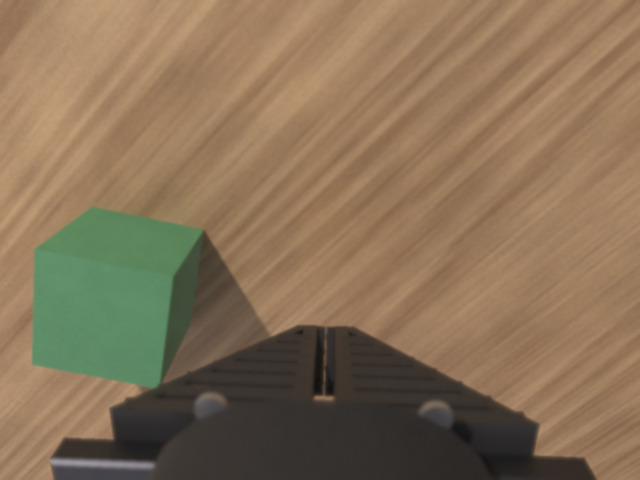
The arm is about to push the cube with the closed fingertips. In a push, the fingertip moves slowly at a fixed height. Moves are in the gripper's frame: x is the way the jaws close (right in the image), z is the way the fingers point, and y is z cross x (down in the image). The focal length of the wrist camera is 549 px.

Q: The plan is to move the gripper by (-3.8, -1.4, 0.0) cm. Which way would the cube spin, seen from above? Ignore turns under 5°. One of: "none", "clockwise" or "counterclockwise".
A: counterclockwise

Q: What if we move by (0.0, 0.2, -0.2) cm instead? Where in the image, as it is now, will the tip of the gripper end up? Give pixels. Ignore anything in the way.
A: (323, 344)

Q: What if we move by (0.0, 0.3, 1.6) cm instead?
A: (326, 312)

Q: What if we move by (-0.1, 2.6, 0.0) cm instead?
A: (318, 417)

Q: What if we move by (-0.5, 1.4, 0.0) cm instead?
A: (303, 380)
